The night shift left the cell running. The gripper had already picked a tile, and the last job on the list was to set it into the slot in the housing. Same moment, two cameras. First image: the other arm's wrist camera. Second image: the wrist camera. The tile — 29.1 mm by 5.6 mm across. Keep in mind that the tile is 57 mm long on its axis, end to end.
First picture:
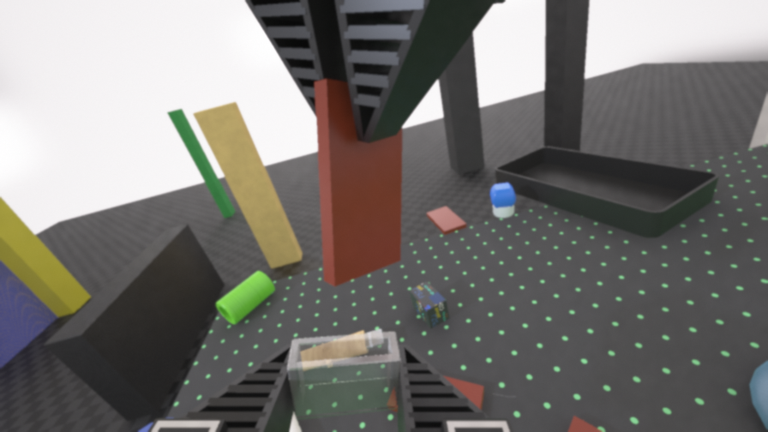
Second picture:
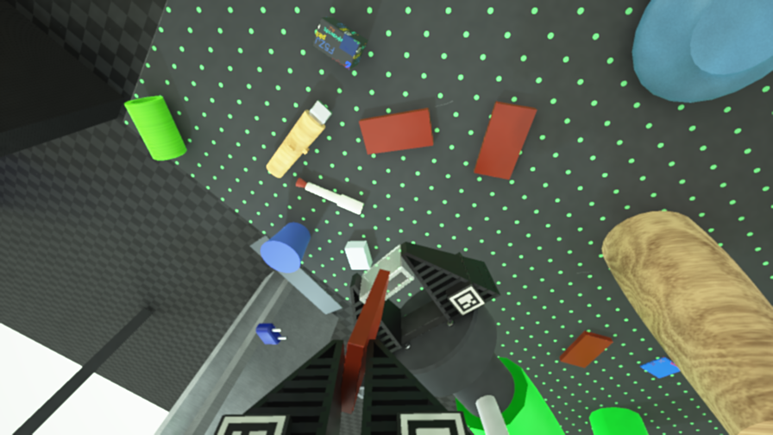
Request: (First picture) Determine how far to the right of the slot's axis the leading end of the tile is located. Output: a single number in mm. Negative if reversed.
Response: 7.1
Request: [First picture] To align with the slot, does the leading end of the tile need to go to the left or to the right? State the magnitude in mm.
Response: 7.1 mm left
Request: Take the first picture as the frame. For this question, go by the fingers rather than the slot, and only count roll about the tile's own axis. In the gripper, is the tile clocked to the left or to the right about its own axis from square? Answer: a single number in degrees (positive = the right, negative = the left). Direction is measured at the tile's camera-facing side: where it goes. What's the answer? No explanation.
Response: -10
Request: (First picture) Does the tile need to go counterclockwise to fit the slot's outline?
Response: No
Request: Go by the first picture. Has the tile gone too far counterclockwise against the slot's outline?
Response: Yes
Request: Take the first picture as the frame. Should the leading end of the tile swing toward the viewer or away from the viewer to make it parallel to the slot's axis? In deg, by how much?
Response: 13° away
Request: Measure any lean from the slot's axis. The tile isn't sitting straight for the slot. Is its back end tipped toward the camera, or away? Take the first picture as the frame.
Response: Away
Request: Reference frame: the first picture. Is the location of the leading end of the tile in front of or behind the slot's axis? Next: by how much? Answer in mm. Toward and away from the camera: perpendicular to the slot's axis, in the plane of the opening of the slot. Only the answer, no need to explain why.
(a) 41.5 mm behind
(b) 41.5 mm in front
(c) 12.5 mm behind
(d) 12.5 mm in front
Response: c
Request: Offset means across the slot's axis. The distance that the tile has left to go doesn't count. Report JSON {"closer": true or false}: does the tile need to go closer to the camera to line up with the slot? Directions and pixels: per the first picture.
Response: {"closer": true}
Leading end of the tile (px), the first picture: [365, 270]
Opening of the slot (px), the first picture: [345, 348]
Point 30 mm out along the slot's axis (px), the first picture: [342, 275]
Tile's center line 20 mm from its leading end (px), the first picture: [364, 212]
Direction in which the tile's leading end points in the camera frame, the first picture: [0.00, 0.97, 0.23]
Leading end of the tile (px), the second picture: [380, 294]
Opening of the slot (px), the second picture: [386, 289]
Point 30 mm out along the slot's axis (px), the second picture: [386, 326]
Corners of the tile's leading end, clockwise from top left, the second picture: [379, 268], [390, 271], [381, 319], [370, 317]
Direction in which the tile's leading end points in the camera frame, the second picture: [0.16, -0.26, 0.95]
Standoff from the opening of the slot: 22.1 mm
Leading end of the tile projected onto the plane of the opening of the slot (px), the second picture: [381, 270]
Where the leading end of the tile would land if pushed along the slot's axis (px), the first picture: [365, 319]
